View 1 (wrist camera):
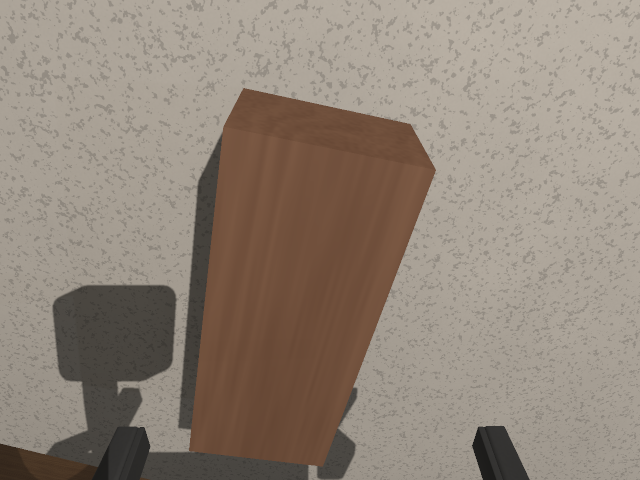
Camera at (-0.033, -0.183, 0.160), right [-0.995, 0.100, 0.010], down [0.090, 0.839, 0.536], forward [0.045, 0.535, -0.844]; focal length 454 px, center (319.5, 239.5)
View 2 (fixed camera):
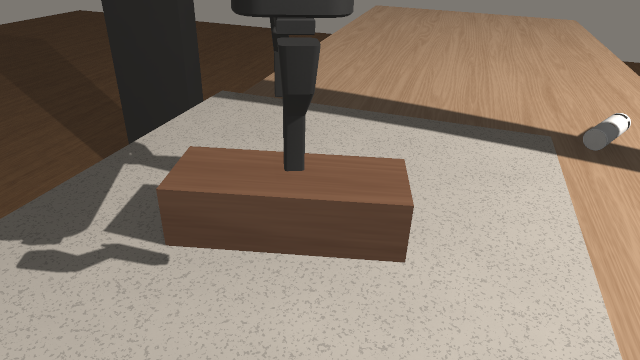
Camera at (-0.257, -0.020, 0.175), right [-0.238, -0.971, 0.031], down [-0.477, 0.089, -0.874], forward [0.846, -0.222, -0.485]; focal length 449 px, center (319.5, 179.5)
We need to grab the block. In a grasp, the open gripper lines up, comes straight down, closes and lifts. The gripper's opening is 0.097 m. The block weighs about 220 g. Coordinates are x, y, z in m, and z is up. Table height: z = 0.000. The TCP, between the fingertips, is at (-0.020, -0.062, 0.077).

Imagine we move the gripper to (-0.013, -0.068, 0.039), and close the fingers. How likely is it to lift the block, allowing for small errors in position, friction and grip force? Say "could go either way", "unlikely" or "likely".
could go either way

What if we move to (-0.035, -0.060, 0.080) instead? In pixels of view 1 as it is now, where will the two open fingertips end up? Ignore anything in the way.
(198, 443) and (528, 442)

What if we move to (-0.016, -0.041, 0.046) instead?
(181, 395) and (436, 395)

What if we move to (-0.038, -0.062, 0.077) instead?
(210, 431) and (537, 431)
